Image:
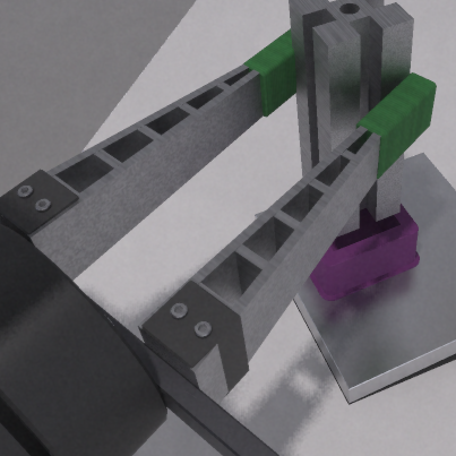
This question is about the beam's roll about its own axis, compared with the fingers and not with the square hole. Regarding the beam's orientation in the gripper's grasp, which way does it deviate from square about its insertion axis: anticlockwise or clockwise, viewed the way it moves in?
Clockwise
